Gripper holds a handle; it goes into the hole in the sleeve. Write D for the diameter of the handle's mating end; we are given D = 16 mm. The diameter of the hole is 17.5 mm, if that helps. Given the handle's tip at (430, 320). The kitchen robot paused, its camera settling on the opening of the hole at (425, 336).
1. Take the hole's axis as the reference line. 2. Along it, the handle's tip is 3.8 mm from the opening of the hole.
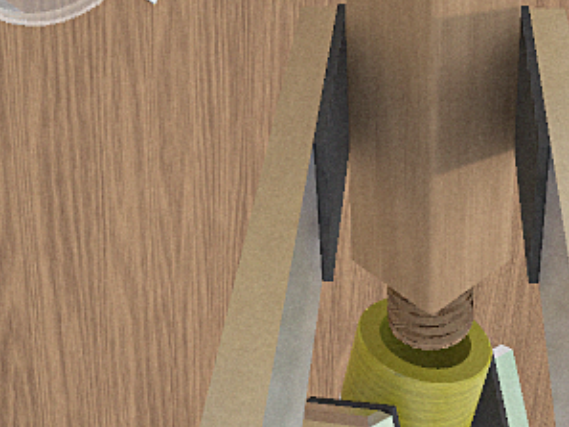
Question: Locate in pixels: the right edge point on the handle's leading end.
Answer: (469, 326)
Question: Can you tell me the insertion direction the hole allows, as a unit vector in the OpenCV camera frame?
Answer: [-0.23, 0.88, 0.41]
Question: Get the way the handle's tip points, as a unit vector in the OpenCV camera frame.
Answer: [-0.01, 0.84, 0.53]
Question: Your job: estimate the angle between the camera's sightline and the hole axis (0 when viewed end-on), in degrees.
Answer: 53.0
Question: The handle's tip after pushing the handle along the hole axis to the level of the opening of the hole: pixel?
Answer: (425, 336)
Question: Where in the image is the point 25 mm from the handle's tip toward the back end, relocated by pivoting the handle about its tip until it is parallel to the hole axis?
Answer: (462, 206)
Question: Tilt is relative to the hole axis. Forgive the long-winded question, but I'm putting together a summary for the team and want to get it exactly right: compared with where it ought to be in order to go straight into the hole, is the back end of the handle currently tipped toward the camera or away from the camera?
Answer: Toward
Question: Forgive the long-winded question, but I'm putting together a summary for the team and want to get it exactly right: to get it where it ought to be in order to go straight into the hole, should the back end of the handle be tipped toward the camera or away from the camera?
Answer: Away
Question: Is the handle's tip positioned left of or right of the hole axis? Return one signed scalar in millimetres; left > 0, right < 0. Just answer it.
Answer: 0.0
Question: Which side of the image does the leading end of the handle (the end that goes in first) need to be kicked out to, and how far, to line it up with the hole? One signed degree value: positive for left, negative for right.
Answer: 11.0°
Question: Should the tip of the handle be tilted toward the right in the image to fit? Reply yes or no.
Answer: no
